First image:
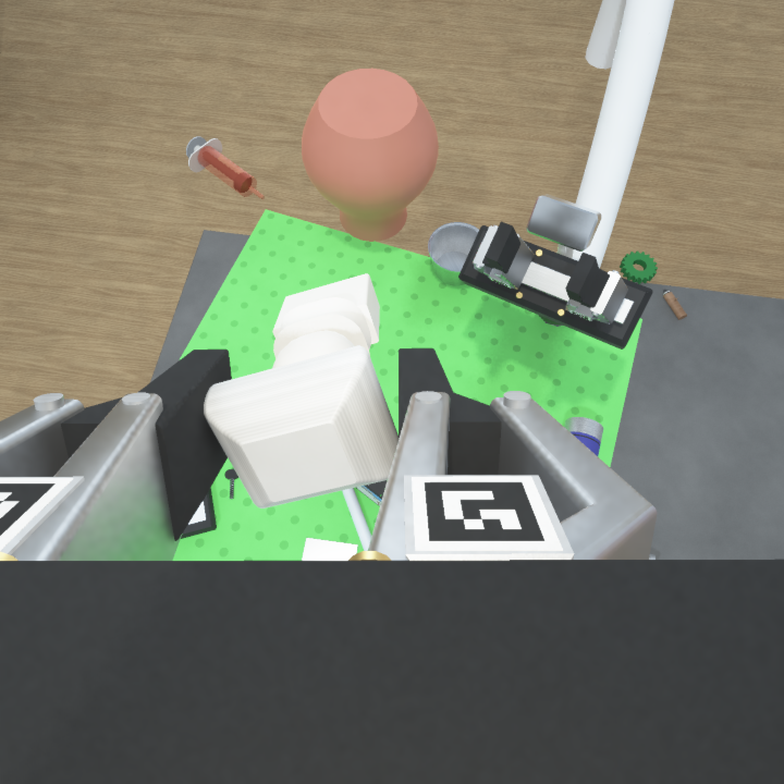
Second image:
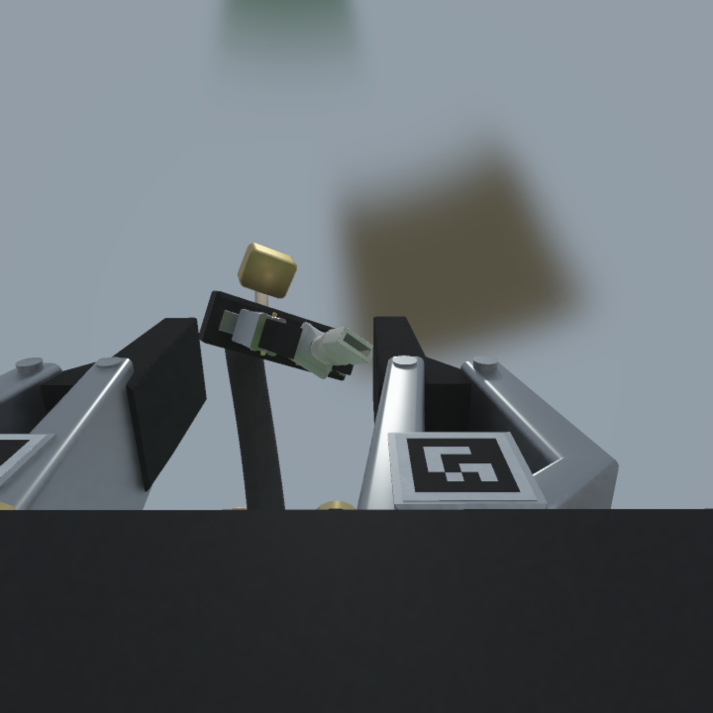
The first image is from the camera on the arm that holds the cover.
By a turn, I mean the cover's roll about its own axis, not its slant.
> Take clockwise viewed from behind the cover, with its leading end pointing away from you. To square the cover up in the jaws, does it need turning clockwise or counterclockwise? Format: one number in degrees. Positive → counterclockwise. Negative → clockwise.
-16

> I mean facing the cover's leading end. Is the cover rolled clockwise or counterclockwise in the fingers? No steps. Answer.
Clockwise

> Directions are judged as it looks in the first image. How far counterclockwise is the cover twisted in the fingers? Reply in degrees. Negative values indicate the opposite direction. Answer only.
16
